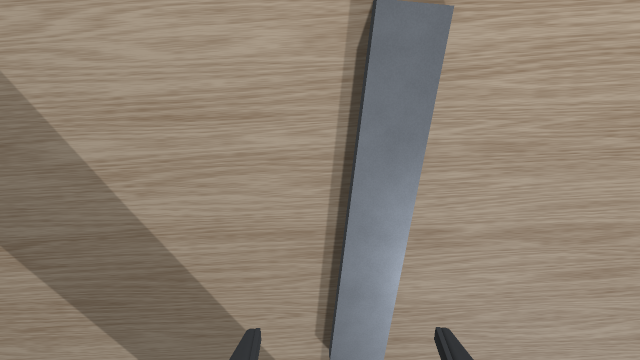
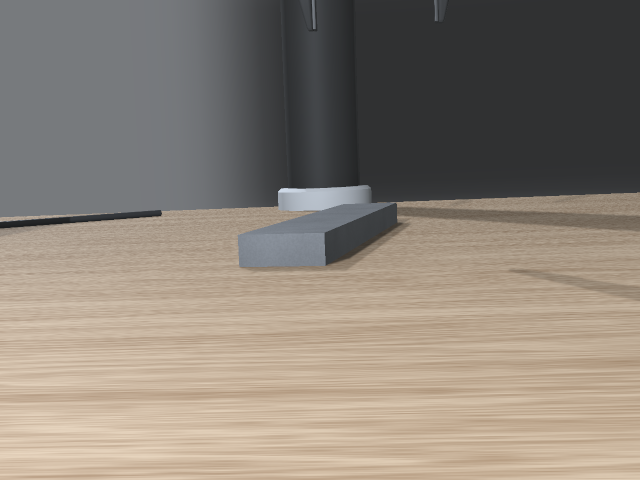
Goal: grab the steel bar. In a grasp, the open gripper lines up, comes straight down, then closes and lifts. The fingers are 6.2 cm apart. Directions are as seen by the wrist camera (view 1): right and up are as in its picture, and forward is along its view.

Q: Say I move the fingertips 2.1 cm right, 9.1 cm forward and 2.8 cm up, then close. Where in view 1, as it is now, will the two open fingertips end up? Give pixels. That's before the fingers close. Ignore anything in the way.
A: [319, 226] and [426, 225]

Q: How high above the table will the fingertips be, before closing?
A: 1.7 cm

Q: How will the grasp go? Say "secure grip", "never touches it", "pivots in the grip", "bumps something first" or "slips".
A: never touches it

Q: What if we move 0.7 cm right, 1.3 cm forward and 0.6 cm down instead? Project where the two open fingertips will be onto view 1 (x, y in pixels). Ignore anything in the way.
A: [284, 336] and [443, 336]

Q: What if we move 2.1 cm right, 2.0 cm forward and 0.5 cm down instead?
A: [318, 327] and [471, 326]

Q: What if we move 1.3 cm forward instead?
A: [265, 321] and [425, 320]

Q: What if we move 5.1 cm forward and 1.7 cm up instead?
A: [276, 259] and [404, 258]

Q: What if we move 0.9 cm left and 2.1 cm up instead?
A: [235, 275] and [408, 275]

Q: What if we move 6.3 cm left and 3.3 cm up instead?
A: [86, 241] and [259, 241]
